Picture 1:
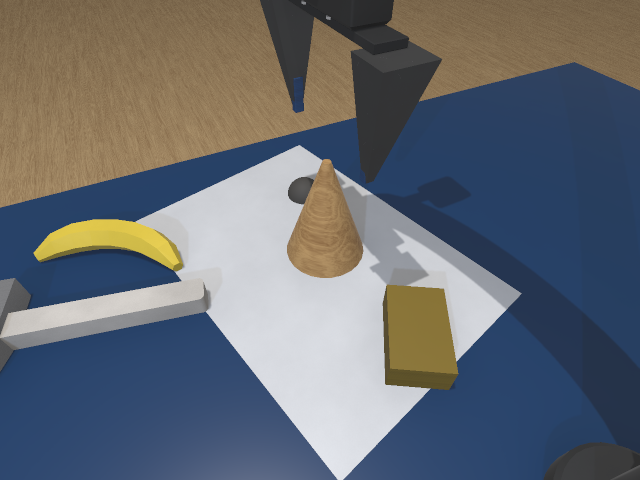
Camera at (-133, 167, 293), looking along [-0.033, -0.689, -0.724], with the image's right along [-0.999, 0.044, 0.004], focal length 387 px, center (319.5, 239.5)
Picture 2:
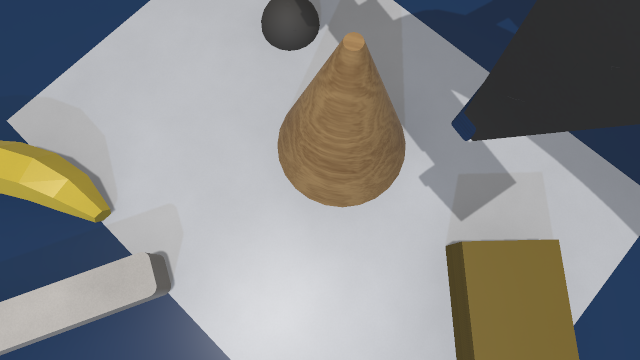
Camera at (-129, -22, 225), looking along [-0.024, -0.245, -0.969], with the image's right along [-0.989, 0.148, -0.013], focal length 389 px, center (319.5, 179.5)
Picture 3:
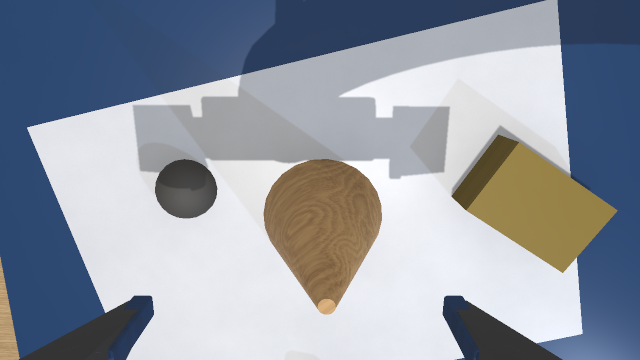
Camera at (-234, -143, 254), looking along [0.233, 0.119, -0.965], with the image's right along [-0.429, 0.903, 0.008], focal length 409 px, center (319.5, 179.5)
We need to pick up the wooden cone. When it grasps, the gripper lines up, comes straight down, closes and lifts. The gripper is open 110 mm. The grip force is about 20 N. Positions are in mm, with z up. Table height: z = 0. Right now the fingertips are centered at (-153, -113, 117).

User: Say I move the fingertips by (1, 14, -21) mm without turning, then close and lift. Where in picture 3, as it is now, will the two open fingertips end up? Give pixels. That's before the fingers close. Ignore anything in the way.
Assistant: (202, 292) and (455, 292)

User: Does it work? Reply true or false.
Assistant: true

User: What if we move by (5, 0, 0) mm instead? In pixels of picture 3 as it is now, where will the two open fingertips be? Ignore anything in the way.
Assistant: (149, 316) and (435, 316)

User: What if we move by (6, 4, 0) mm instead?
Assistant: (159, 320) and (445, 321)

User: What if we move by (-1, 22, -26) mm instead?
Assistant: (224, 289) and (469, 289)

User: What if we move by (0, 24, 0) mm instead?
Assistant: (213, 328) and (497, 328)

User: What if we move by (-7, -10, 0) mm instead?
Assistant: (135, 279) and (429, 280)

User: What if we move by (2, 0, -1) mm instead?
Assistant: (153, 307) and (439, 307)

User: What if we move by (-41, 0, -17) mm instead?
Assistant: (204, 198) and (481, 199)
